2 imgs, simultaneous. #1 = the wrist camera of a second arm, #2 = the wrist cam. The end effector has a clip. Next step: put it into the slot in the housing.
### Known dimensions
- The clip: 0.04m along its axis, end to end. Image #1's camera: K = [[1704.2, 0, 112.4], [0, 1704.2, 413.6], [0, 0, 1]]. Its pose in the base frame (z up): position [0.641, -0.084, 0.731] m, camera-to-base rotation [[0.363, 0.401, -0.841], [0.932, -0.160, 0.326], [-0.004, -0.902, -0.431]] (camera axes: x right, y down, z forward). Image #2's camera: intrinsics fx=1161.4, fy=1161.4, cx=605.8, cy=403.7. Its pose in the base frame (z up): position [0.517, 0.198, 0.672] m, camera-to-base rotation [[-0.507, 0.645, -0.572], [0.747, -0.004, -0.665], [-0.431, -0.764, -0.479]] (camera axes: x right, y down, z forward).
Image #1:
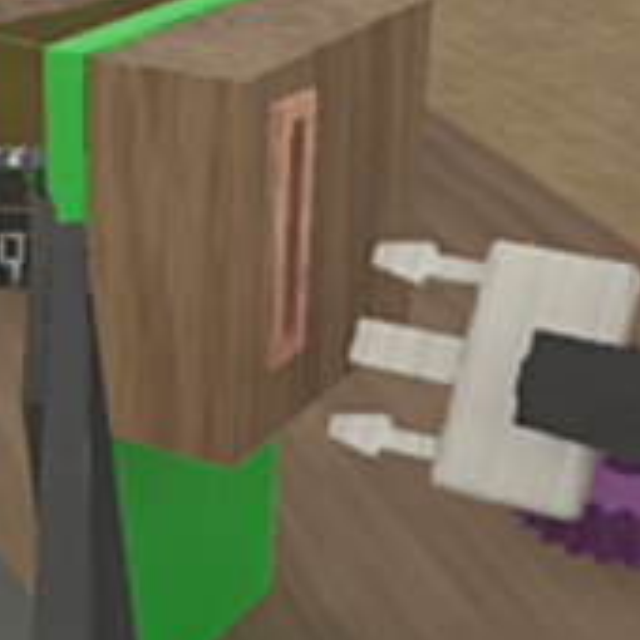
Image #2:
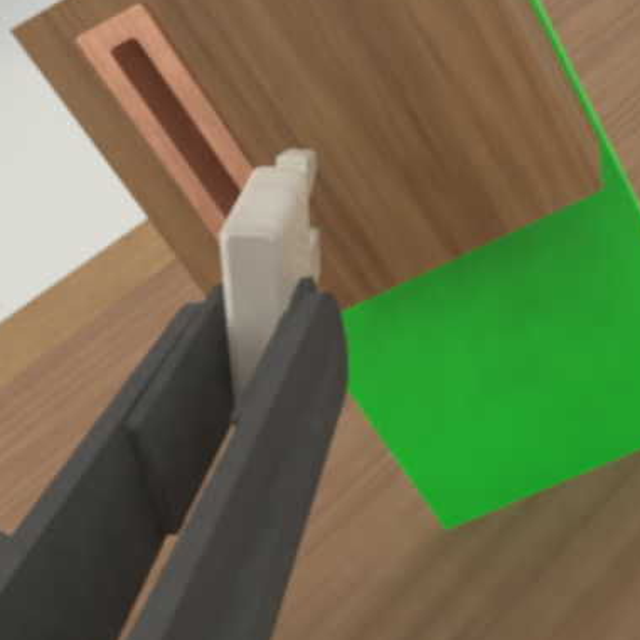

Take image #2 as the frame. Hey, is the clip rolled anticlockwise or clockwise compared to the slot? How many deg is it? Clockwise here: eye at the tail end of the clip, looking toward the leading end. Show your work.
Across its leading end, its midline runs from (291, 247) to (319, 248)
Matched to the slot, that would run from (294, 253) to (317, 242)
So it's rolled about 30° clockwise
=> 30° clockwise
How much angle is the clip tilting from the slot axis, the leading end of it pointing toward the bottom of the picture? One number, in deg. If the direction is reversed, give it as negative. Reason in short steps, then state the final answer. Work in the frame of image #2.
Leading end at (305, 248)
20 mm back along its center line: (285, 303)
If it were straight, that would be at (279, 305)
The difference has a component of 1.1 px toward the top of the picture
At about 6.47 px/mm, that's 1.1 / 6.47 = 0.2 mm
Its tail end leans asin(0.2 / 20) = 1° that way, so its leading end points toward the bottom of the picture
=> 1
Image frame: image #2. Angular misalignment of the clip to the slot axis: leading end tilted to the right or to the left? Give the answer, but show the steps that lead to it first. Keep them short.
Leading end at (305, 248)
20 mm back along its center line: (285, 303)
If it were straight, that would be at (279, 305)
The difference has a component of 6.1 px to the right
At about 7.16 px/mm, that's 6.1 / 7.16 = 0.9 mm
Its tail end leans asin(0.9 / 20) = 3° that way, so its leading end points to the left
=> left
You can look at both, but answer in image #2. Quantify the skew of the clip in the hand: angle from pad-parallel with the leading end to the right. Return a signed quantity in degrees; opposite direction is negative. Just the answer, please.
-4
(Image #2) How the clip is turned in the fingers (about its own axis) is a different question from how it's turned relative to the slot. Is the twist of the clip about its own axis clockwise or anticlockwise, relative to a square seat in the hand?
clockwise
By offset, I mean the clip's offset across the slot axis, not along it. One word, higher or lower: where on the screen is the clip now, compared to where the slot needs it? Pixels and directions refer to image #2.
lower
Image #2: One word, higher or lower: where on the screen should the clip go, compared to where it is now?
higher
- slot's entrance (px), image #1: (293, 233)
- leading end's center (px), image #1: (357, 341)
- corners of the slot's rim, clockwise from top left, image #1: (291, 122), (306, 115), (296, 335), (281, 346)
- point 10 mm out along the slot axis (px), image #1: (353, 244)
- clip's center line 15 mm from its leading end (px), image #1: (447, 360)
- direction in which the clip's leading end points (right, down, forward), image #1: [-0.87, -0.22, 0.45]
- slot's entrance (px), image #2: (194, 148)
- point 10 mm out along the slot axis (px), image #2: (176, 170)
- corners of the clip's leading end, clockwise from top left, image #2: (285, 148), (315, 150), (324, 338), (297, 337)
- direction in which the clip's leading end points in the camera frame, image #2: [-0.08, -0.51, 0.86]
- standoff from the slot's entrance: 7.6 mm
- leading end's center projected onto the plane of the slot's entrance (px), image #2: (314, 229)
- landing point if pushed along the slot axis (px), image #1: (314, 331)
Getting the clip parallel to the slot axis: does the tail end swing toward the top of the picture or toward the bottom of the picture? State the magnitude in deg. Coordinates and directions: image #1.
0°
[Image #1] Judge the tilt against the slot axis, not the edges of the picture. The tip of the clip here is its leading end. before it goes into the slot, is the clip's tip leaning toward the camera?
yes
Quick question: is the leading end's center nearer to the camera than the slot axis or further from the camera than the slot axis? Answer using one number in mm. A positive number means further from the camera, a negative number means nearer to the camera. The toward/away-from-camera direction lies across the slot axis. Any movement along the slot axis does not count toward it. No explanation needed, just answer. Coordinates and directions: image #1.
16.1
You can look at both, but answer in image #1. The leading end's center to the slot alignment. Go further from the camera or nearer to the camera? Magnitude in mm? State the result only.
16.1 mm nearer
